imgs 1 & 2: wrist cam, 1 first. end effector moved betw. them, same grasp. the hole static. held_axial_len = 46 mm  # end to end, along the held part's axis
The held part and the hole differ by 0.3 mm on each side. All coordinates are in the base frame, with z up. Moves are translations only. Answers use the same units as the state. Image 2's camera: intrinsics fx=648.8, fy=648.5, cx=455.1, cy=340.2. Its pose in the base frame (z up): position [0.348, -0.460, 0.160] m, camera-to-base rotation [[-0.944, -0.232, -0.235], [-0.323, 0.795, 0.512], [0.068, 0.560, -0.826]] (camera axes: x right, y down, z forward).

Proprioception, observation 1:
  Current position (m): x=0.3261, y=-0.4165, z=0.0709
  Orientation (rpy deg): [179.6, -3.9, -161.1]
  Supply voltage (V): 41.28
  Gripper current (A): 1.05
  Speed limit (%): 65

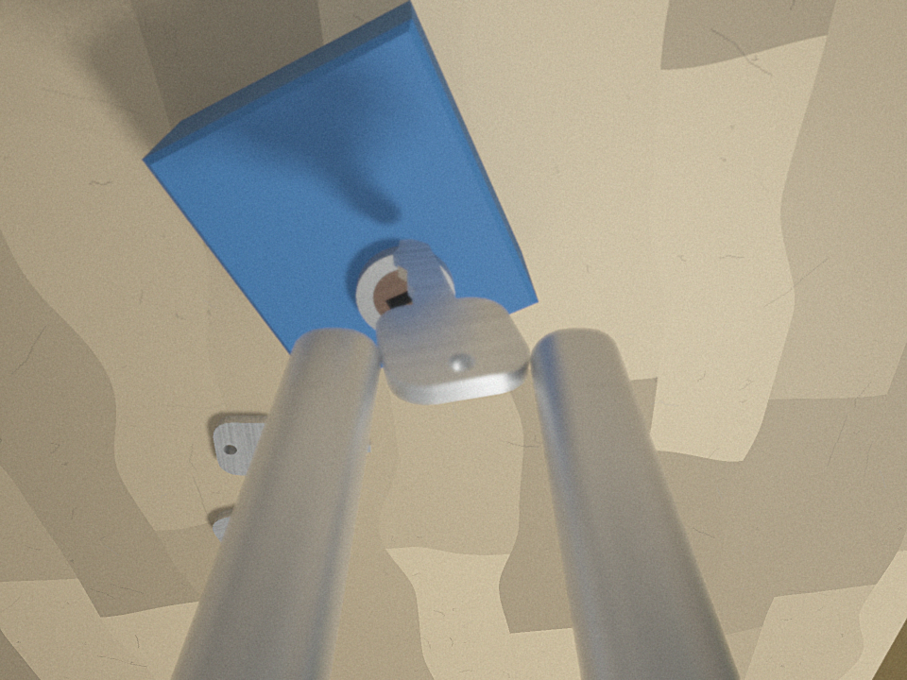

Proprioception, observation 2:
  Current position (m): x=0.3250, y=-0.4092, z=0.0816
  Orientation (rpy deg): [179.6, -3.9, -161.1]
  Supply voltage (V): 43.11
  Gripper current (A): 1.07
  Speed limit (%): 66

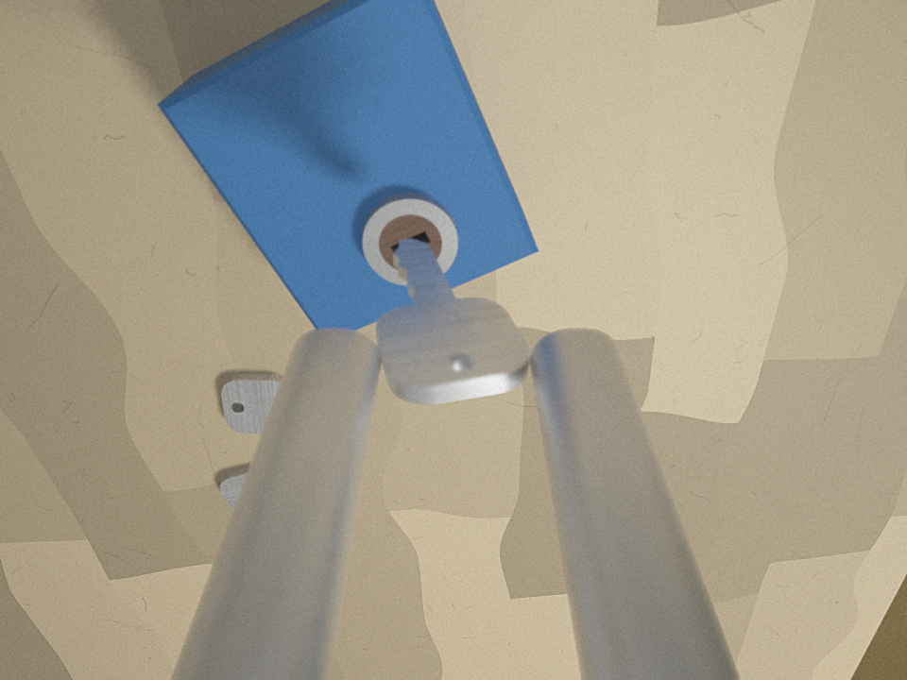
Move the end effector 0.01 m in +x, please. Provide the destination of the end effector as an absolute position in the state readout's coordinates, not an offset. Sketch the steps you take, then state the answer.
Now at x=0.3250, y=-0.4092, z=0.0816
Move by x=0.0100, y=0.0000, z=0.0000
x: 0.3250 + 0.0100 = 0.3350
y: -0.4092 + 0.0000 = -0.4092
z: 0.0816 + 0.0000 = 0.0816
So: x=0.3350, y=-0.4092, z=0.0816
